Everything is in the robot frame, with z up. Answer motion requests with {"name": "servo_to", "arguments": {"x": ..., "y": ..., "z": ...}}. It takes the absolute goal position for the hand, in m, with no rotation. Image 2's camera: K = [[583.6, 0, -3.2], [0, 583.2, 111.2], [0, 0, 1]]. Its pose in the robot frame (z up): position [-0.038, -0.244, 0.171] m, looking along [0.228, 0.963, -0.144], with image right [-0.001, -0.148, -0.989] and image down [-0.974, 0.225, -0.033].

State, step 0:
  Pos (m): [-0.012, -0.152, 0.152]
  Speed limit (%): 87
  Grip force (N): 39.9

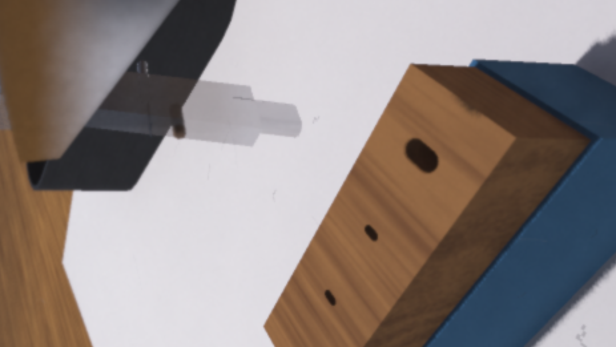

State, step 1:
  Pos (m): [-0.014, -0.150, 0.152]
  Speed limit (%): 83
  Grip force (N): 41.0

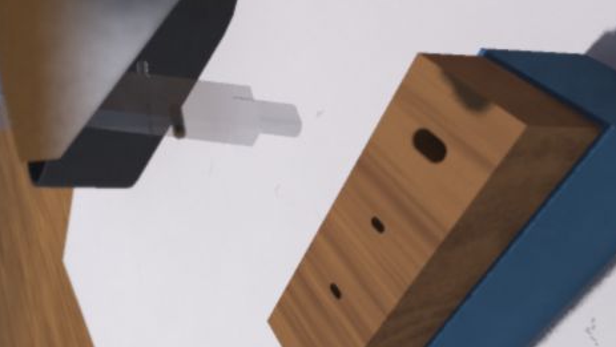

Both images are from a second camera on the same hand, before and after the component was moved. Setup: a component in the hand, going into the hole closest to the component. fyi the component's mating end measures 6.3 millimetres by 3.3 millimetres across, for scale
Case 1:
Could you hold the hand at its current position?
{"name": "servo_to", "arguments": {"x": -0.014, "y": -0.150, "z": 0.152}}
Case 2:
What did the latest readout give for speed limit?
83%
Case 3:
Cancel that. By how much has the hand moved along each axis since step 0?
[-0.002, 0.002, 0.000]
